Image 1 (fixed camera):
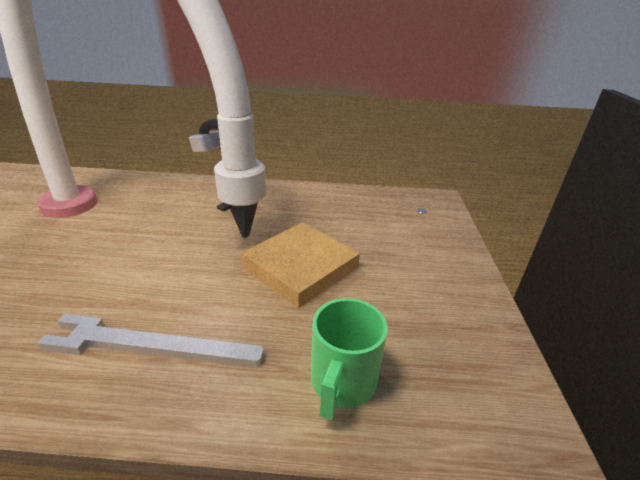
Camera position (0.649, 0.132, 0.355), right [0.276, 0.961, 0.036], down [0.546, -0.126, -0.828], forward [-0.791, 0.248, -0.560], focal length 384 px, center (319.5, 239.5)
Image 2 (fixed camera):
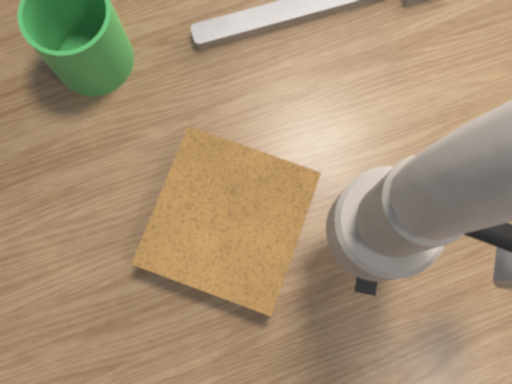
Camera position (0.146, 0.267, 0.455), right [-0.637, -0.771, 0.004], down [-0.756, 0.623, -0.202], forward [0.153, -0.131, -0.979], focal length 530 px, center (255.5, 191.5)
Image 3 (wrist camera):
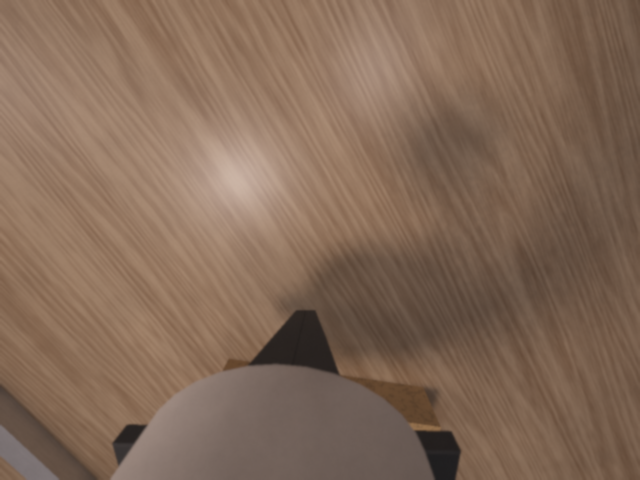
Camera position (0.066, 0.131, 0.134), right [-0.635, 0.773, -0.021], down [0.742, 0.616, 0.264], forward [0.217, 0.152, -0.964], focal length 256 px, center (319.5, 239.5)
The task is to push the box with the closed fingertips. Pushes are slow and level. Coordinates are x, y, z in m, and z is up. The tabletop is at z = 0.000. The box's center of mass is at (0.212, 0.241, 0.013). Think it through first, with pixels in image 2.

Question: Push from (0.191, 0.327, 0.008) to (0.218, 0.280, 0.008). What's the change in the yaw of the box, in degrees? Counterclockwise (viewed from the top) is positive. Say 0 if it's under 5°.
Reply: Center of mass: (228, 220)
Path: (163, 305) to (187, 243)
Looking along the push, its line passes 0.026 m left of the center of mass.
Pushing on the left turns it clockwise.
Answer: -11
